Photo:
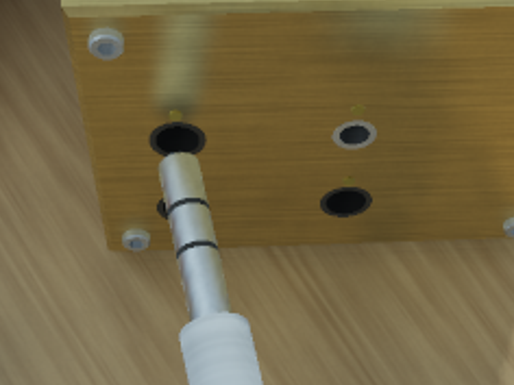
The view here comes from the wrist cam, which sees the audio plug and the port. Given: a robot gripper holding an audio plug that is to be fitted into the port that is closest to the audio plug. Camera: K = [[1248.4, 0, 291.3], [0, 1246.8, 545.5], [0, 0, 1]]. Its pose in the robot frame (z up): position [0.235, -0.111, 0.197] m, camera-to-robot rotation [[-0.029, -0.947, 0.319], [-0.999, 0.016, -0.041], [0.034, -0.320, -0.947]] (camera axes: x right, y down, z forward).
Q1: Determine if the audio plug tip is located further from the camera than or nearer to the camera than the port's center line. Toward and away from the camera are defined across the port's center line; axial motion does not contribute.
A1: nearer

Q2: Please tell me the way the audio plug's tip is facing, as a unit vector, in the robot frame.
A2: [0.98, 0.18, 0.00]

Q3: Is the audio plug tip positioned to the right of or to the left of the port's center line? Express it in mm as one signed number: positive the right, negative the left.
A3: -0.2

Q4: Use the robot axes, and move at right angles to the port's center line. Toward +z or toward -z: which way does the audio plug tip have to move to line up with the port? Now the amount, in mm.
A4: -z, 1.1 mm

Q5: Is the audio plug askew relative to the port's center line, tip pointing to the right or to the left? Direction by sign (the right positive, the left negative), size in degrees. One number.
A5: -9

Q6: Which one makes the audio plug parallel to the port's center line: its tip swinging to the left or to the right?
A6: right

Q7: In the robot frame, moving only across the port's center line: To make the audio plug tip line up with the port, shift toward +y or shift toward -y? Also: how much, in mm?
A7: -y, 0.1 mm

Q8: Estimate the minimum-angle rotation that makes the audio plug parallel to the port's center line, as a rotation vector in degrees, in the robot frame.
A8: [0, 0, -9]

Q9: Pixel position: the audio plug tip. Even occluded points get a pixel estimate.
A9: [177, 160]

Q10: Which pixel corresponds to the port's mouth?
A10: [177, 140]

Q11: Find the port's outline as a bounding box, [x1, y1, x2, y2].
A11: [155, 126, 199, 154]

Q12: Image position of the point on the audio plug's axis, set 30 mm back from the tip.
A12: [214, 331]

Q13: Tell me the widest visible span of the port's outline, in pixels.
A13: 44 px

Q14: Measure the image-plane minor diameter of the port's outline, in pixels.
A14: 28 px

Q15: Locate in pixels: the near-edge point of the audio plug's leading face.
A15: [177, 151]

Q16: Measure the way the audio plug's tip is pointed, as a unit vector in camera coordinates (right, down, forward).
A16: [-0.21, -0.93, 0.31]

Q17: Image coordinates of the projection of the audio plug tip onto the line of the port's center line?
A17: [178, 165]

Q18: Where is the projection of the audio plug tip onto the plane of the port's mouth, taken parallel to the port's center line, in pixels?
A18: [176, 135]

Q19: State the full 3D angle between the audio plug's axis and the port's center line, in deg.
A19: 9°
